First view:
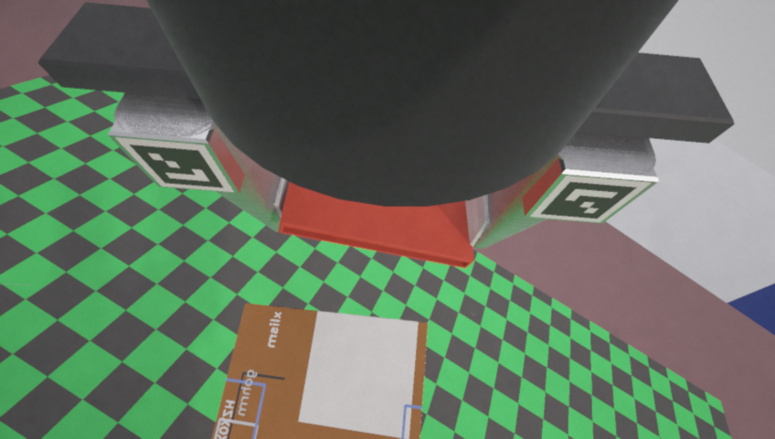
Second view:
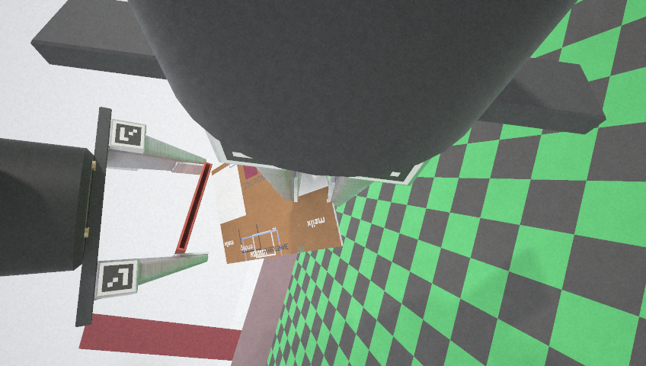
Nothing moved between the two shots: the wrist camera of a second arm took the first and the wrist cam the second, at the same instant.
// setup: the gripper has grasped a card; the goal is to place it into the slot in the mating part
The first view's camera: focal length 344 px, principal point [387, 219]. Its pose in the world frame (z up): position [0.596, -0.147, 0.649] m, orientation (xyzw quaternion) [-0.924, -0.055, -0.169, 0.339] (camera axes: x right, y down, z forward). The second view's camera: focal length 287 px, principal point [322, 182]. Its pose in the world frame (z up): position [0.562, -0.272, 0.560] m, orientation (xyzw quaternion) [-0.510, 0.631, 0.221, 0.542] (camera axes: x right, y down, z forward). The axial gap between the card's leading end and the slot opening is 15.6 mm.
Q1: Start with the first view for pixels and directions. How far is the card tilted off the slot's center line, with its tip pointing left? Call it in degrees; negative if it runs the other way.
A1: -4

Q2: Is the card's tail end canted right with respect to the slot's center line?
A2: No

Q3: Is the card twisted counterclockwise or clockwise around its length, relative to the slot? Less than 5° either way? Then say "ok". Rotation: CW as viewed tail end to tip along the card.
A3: Counterclockwise

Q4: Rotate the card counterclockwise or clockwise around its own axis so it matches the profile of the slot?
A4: Clockwise

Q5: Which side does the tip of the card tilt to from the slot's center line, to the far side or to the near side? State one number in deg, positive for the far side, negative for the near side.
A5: -16

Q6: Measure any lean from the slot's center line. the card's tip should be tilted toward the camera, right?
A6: no

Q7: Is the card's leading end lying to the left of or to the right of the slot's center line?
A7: Left

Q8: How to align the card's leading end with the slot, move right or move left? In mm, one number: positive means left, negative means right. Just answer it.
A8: -12.6

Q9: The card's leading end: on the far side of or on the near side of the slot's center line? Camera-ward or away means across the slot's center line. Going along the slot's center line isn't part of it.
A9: Far side

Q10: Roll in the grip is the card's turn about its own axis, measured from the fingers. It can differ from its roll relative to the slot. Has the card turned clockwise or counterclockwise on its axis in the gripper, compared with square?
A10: Counterclockwise

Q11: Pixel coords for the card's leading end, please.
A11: [333, 312]

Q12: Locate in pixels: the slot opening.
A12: [381, 248]

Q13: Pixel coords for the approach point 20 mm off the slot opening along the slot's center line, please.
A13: [379, 315]

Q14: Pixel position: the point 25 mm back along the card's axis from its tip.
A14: [317, 410]

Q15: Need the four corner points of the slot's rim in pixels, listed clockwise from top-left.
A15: [283, 226], [469, 263], [464, 266], [282, 231]

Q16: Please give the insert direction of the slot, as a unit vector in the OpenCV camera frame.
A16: [0.01, -0.81, 0.59]

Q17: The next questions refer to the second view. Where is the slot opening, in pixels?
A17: [195, 203]

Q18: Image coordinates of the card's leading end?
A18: [219, 216]

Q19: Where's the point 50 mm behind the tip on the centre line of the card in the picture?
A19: [270, 196]

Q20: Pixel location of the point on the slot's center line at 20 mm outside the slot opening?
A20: [200, 192]

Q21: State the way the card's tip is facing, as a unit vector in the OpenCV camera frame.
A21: [-0.71, 0.26, 0.66]

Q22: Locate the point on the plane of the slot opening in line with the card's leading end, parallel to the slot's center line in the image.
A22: [214, 223]

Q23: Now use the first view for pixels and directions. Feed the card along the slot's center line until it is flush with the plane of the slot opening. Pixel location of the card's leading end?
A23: [338, 264]

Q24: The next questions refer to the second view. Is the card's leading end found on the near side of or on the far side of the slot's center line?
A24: Near side

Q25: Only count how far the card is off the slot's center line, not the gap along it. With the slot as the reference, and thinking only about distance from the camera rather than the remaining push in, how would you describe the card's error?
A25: Closer to the camera than the target
